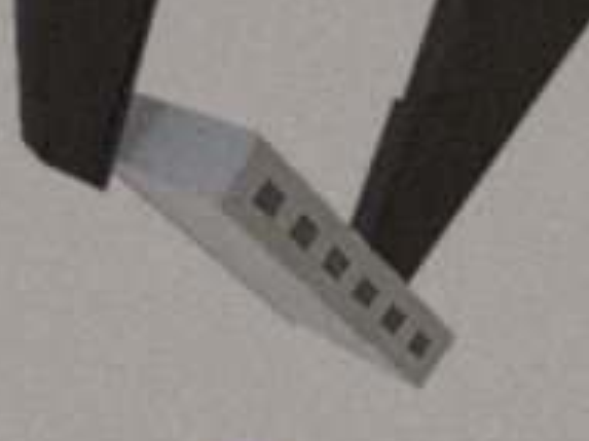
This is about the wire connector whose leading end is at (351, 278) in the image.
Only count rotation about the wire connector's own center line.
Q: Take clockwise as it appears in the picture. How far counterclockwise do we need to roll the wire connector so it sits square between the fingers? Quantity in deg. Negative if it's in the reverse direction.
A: +16

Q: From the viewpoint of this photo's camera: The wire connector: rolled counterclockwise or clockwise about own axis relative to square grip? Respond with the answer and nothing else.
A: Clockwise

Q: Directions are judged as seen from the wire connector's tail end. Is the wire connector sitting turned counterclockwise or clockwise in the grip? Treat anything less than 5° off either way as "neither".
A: Counterclockwise

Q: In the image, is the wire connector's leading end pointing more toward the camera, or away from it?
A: Toward
